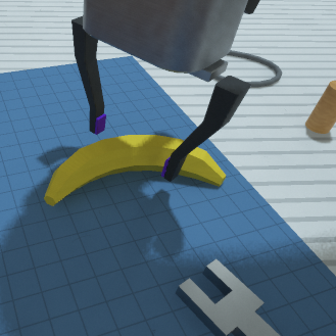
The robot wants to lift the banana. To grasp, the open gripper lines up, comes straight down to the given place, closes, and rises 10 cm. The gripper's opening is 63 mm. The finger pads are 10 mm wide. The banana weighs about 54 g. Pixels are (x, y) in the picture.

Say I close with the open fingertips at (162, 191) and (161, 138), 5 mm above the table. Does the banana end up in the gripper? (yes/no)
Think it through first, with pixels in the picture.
Way in: clear.
The fingers overlap it by 20 mm from their tips.
Width at the pads: 27 mm
Once gripped, the pads press on it head-on.
Weight: about 54 g
Center of mass: (131, 160), 27 mm horizontally from the middle of where it's gripped
The pads can hold that.
Answer: yes
